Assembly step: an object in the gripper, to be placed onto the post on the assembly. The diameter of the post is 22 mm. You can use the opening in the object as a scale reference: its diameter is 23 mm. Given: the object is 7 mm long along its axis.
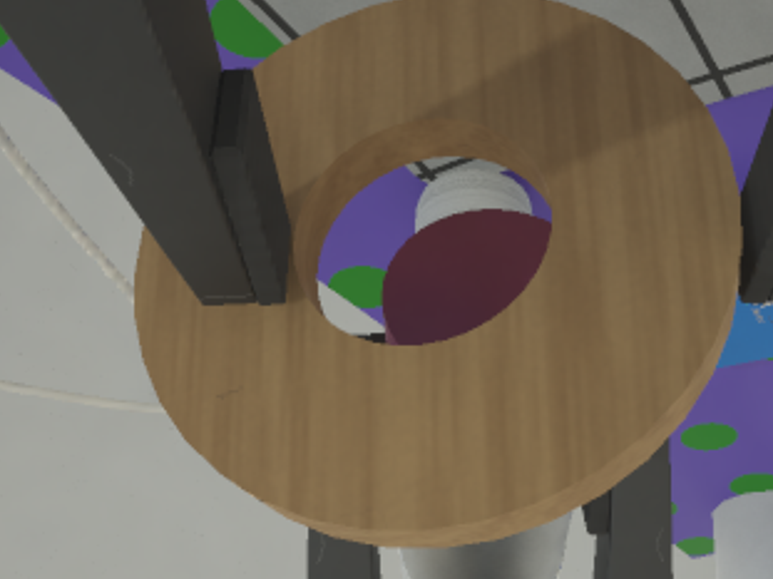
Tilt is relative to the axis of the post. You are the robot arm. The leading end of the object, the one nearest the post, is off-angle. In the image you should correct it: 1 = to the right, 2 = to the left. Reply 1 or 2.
2
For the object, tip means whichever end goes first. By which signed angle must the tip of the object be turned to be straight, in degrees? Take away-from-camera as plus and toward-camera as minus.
-9.1°
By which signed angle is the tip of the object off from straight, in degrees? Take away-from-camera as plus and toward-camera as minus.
+9.1°
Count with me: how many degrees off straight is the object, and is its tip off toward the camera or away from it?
9.1 degrees, away from the camera.
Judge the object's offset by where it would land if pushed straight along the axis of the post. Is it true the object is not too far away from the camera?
Yes
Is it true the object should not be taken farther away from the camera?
No
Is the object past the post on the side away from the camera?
No
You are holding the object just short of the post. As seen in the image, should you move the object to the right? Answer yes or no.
Yes
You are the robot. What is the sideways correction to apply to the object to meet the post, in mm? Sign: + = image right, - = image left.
+5.4 mm
